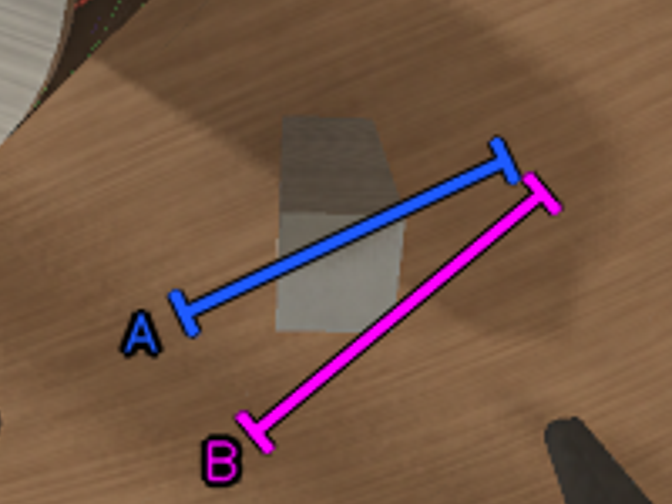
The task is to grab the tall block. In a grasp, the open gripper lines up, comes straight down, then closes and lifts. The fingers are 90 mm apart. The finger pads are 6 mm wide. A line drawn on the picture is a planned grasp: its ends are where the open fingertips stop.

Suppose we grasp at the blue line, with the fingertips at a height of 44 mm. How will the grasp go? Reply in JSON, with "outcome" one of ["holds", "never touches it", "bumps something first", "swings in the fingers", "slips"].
{"outcome": "holds"}
